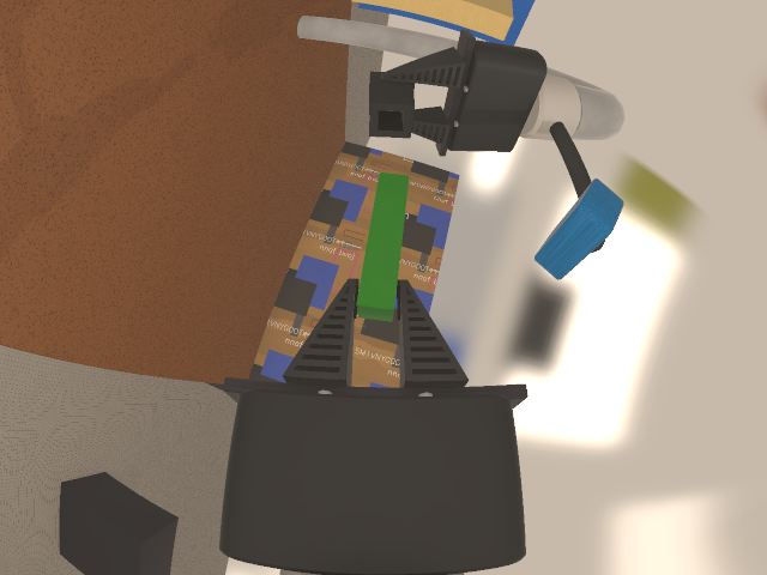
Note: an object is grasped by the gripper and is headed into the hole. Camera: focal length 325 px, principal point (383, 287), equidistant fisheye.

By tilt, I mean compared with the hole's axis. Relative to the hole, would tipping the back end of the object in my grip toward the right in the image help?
Yes
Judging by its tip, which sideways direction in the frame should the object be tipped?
Left
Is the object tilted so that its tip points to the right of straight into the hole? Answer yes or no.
yes
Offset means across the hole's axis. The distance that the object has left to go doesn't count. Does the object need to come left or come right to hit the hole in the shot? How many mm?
Left, 2 mm
